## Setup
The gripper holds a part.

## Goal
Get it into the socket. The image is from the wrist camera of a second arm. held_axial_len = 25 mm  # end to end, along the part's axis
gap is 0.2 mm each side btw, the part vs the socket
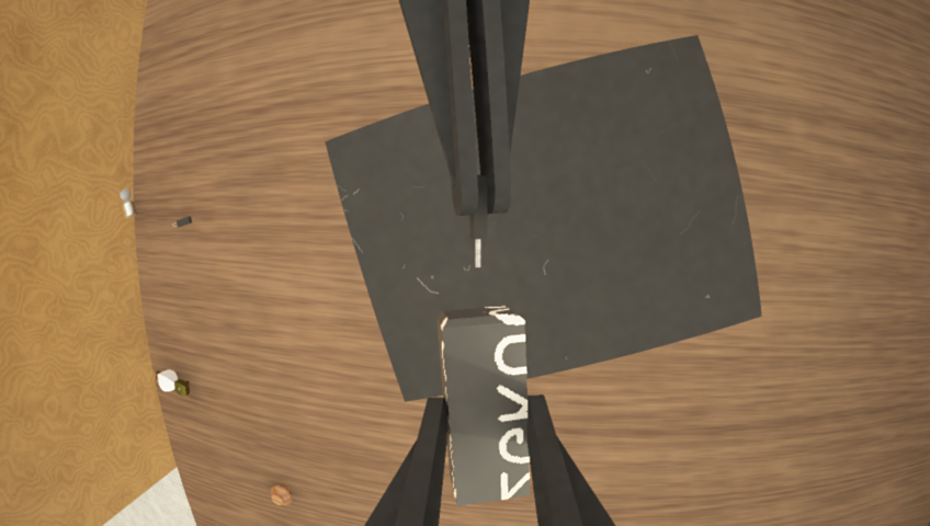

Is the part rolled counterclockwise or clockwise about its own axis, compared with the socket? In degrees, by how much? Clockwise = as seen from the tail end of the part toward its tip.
Unclear from this view: somewhere between 25° clockwise and 14° counterclockwise. I'd look again from closer, or from another side.
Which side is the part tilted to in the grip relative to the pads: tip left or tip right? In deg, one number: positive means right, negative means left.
-5
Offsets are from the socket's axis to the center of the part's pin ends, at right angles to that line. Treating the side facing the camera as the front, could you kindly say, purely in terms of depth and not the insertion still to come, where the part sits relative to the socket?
Behind it
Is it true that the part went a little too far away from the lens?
Yes
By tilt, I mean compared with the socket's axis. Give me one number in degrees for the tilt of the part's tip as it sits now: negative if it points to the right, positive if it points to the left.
+4°
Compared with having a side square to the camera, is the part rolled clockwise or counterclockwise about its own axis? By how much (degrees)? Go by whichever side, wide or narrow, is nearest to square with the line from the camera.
Can't tell exactly from this view: somewhere between 8° clockwise and 31° counterclockwise. A closer look or another angle would help.
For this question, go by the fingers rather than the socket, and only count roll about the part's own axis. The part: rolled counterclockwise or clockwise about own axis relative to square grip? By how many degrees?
Hard to tell from this view: somewhere between 25° clockwise and 14° counterclockwise. A closer look or another angle would help.
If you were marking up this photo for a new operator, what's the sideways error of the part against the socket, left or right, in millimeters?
Left, 0.6 mm
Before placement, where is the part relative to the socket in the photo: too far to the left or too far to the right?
It's too far to the left.
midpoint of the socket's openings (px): (483, 312)
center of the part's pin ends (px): (478, 267)
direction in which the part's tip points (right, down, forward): [-0.01, 1.00, 0.03]
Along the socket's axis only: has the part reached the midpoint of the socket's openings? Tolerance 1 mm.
no
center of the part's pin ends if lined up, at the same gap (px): (480, 268)
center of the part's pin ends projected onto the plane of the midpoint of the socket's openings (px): (480, 310)
